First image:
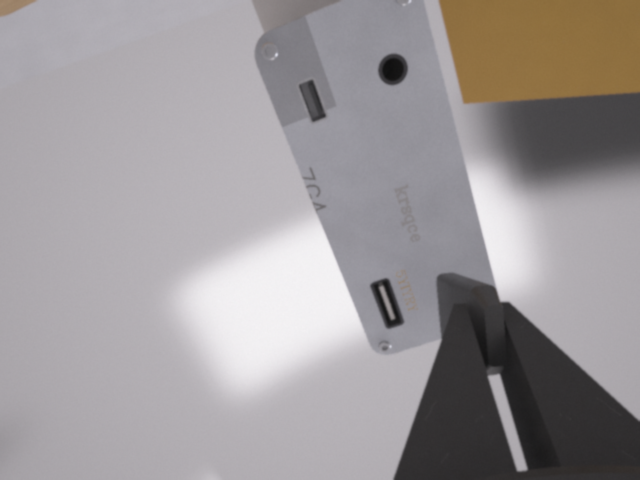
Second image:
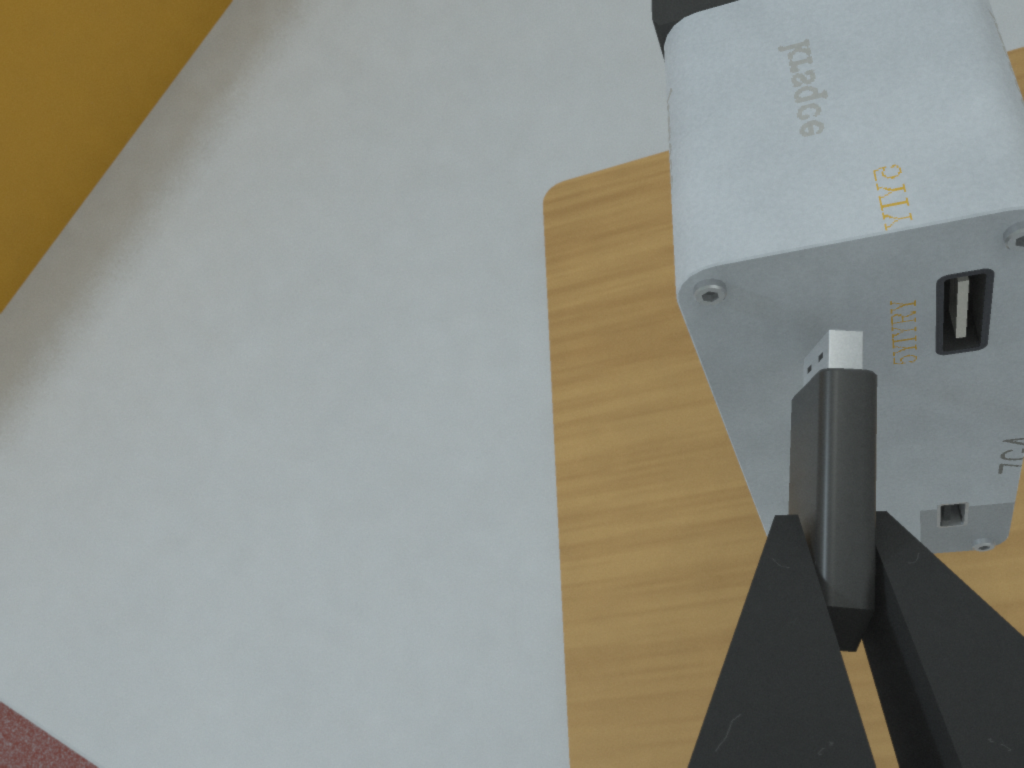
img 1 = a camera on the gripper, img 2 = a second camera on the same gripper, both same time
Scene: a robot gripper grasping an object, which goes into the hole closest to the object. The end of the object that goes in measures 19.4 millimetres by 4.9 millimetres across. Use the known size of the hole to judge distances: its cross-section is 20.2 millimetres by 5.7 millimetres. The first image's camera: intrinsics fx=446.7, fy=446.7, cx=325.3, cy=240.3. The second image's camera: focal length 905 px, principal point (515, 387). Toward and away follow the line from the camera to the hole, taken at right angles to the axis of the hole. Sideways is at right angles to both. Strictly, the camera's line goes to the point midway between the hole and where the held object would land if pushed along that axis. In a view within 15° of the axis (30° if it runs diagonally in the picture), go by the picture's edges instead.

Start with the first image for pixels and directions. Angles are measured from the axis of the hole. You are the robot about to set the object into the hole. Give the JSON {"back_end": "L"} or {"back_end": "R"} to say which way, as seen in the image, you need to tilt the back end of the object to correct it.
{"back_end": "L"}
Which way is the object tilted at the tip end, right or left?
Left
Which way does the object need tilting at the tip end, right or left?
Right
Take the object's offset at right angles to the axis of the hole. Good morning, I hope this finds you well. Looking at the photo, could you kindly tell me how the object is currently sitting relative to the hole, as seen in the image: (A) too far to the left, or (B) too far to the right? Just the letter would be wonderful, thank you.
B
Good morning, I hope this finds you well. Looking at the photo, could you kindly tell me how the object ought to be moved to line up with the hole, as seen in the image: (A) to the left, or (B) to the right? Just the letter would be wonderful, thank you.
A
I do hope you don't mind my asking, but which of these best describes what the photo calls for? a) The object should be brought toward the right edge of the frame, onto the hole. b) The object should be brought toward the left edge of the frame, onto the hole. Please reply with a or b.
b
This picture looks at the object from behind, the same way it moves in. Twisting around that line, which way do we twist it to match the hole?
Counterclockwise.
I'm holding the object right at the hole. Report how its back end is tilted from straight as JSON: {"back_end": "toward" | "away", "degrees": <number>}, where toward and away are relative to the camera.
{"back_end": "toward", "degrees": 18}
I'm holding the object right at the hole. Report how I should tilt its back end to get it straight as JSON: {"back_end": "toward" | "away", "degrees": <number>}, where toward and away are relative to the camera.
{"back_end": "away", "degrees": 18}
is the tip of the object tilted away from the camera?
yes
